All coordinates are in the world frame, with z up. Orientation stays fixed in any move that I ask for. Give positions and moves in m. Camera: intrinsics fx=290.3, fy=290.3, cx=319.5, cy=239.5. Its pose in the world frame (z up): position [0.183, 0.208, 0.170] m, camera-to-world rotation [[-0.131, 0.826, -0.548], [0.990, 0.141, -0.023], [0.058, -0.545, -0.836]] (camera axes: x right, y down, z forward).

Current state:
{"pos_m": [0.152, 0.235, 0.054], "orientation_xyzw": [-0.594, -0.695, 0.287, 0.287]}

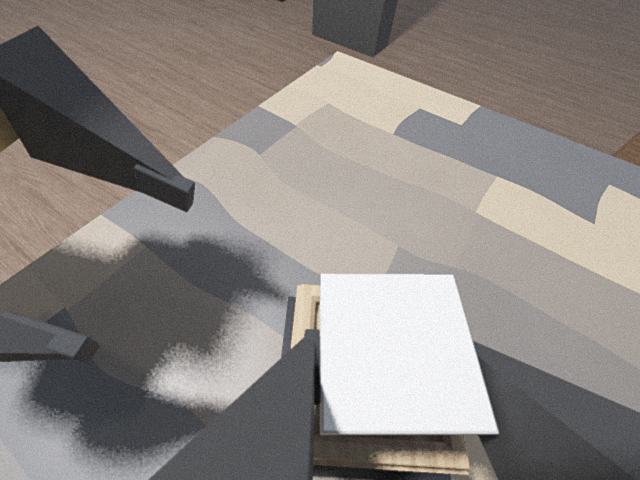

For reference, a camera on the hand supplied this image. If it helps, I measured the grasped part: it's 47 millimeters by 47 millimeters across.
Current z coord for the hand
0.054
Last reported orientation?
[-0.594, -0.695, 0.287, 0.287]
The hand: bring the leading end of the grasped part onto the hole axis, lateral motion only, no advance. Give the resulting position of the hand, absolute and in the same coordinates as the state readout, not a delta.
[0.151, 0.234, 0.054]
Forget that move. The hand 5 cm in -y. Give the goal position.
[0.152, 0.185, 0.054]
